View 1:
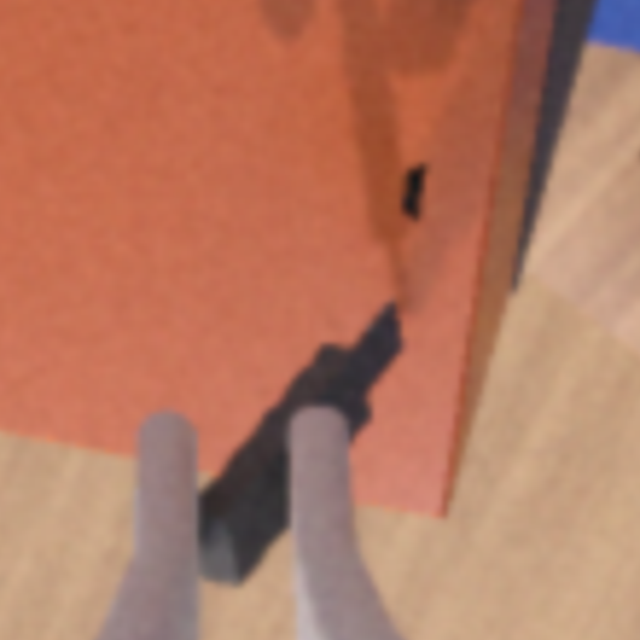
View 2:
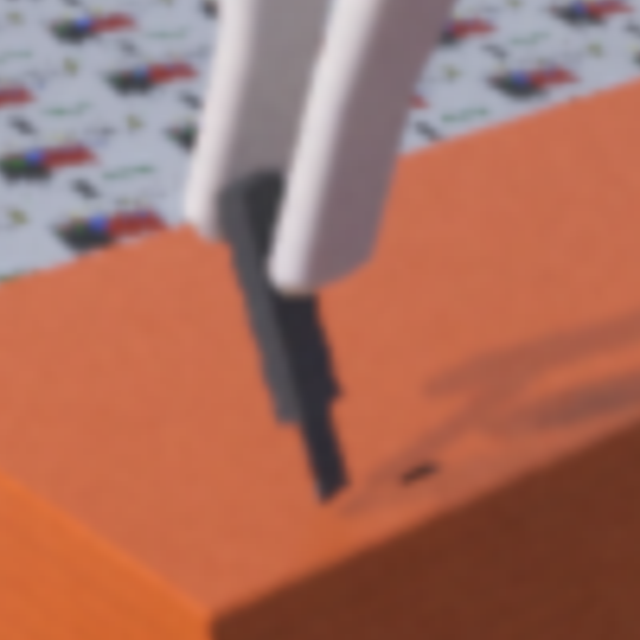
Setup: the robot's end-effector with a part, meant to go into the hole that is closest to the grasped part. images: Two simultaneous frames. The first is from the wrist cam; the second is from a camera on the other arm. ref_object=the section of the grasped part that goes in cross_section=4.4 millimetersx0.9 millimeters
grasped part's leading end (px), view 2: (333, 495)
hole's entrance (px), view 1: (413, 191)
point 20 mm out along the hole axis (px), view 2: (423, 266)
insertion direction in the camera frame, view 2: [-0.03, 0.91, 0.41]
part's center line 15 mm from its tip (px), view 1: (304, 435)
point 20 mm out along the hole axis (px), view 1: (363, 332)
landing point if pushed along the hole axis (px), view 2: (333, 511)

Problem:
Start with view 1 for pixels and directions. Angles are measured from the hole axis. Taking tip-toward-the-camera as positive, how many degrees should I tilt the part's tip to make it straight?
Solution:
-9 degrees

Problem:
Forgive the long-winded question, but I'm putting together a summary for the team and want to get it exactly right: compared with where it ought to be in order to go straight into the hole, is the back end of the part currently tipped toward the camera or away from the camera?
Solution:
Away
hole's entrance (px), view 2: (419, 472)
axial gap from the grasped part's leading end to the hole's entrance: 1.6 mm

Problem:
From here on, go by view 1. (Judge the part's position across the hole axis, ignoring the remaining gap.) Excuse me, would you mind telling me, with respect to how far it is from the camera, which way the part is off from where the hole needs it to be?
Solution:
Too far from the camera
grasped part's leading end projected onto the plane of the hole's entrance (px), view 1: (398, 311)

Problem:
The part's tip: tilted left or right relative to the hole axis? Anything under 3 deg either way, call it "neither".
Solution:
right
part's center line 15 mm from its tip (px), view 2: (289, 333)
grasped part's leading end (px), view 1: (394, 321)
